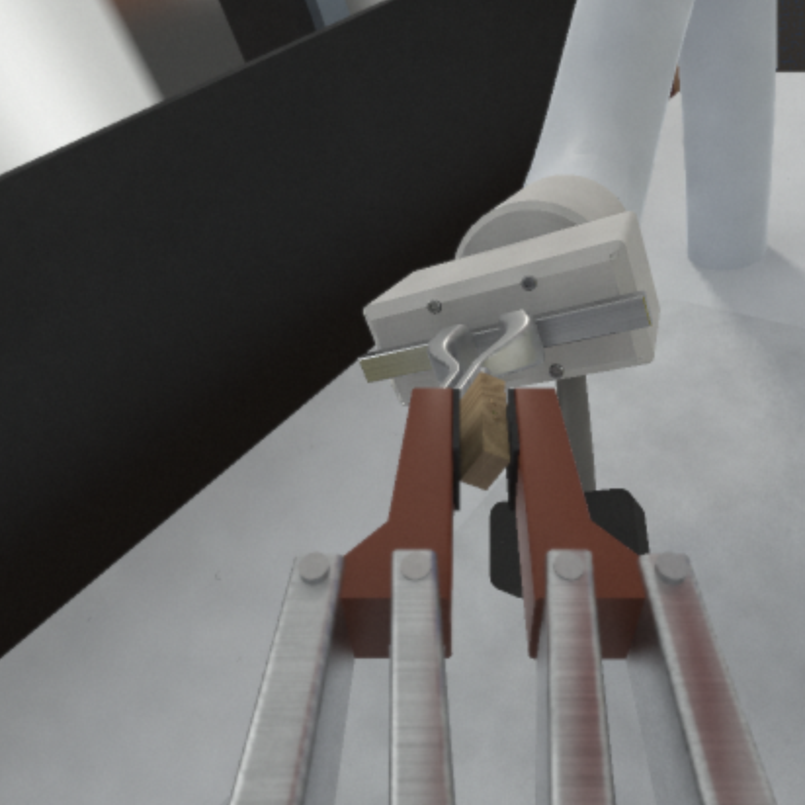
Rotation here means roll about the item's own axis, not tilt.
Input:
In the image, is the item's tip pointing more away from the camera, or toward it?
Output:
Away

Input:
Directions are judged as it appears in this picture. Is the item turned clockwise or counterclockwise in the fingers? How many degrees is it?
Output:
28 deg clockwise
